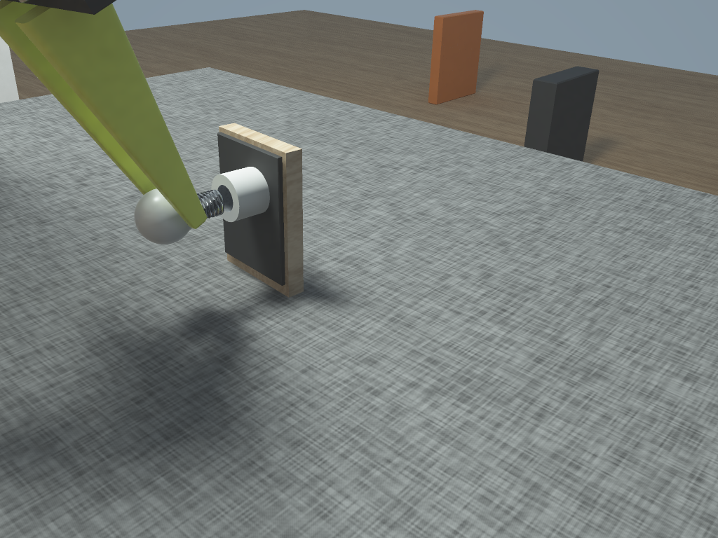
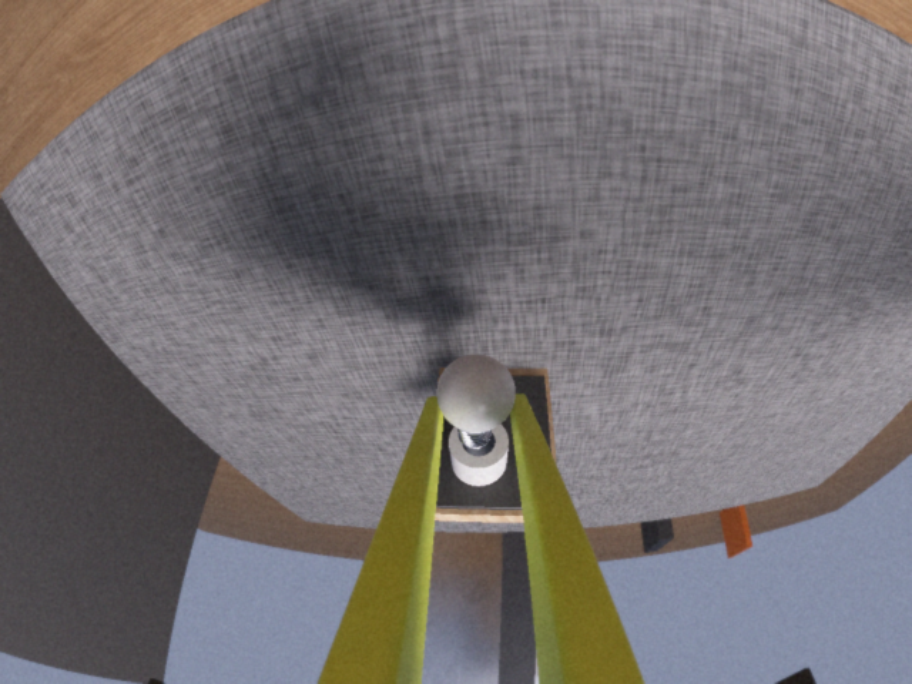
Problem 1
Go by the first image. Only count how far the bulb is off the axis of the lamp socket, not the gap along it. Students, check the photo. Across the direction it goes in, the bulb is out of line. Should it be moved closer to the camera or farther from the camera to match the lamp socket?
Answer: Farther
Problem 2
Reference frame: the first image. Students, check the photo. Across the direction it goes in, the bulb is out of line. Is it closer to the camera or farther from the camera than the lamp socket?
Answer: Closer
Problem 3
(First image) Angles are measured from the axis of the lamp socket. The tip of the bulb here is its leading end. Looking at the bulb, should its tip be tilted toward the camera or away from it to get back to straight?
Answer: away
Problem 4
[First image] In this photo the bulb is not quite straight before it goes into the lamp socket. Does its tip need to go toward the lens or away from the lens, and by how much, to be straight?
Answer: Away from the lens, 2.0°
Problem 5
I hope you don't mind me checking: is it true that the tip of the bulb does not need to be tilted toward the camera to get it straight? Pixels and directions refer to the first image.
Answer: Yes
